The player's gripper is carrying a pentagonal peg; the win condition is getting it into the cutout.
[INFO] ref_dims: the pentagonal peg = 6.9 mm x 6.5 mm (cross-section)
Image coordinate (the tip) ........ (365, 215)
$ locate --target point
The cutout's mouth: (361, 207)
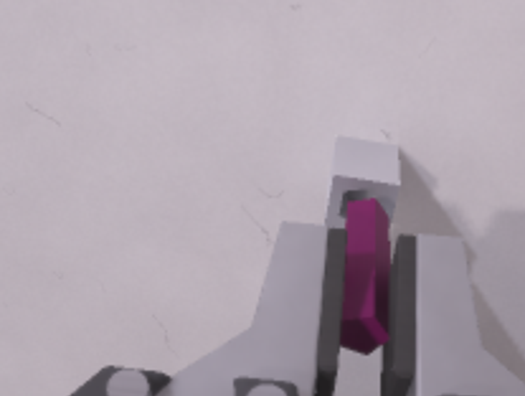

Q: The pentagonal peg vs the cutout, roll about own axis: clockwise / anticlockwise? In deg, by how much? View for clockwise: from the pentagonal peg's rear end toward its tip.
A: 4 degrees anticlockwise
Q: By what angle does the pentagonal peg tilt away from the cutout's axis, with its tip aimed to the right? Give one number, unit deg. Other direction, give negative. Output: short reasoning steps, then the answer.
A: Tip at (365, 215)
20 mm back along its center line: (362, 304)
If it were straight, that would be at (364, 300)
The difference has a component of 1.5 px to the left
At about 7.72 px/mm, that's 1.5 / 7.72 = 0.2 mm
Its rear end leans asin(0.2 / 20) = 1° that way, so its tip points to the right
Final answer: 1
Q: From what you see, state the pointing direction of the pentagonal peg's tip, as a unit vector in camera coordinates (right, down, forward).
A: [0.06, -0.59, 0.81]
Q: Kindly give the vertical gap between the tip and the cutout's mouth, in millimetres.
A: 3.0
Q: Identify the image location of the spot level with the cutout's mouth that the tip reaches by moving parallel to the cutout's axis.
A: (365, 205)
